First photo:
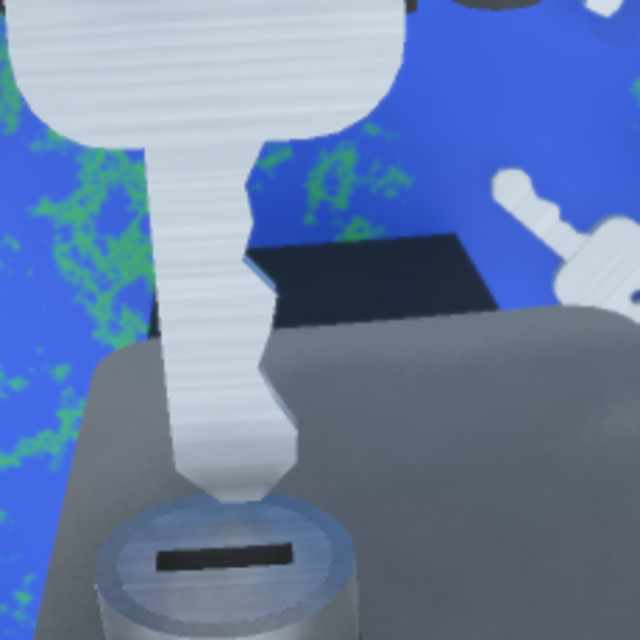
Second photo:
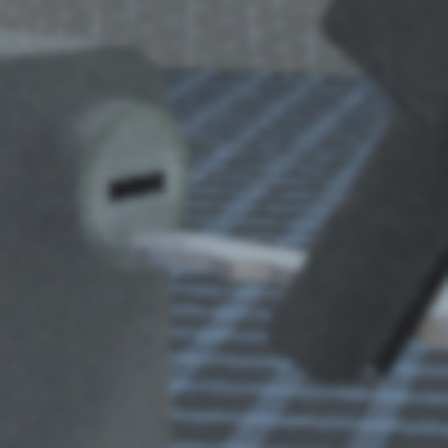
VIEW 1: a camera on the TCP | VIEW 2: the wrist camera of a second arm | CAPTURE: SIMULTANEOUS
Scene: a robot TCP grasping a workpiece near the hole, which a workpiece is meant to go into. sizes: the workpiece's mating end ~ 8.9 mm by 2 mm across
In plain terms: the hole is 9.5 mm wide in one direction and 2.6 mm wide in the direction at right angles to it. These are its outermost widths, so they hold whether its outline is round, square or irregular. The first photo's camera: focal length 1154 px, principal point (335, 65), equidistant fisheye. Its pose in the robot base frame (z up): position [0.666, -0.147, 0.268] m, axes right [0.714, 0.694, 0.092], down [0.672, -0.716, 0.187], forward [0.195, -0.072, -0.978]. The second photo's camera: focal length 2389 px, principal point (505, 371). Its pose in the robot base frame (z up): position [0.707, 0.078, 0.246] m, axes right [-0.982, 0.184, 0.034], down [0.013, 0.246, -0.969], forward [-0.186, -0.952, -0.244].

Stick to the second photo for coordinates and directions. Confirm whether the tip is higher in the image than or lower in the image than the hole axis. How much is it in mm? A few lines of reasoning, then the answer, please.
Tip at (138, 244), hole at (136, 186)
Gap along the axis ≈ 1.5 mm
Pushed straight in, it lands at (127, 242)
Its miss has a component of 56.9 px toward the bottom of the picture
Scale that way ≈ 9.19 px/mm
Offset = 56.9 / 9.19 = 6.2 mm
=> 6.2 mm lower
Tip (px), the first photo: (240, 494)
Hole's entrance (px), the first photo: (224, 558)
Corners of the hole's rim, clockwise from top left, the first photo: (156, 551), (292, 543), (294, 564), (155, 572)
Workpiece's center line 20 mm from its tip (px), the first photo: (220, 240)
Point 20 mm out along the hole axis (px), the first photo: (198, 295)
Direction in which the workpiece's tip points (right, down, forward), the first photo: [0.04, 0.98, 0.19]
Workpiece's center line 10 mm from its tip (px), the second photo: (209, 256)
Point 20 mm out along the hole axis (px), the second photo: (281, 209)
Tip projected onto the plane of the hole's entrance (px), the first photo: (242, 511)
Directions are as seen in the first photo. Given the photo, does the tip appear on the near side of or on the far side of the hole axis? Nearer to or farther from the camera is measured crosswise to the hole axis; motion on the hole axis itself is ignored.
Far side
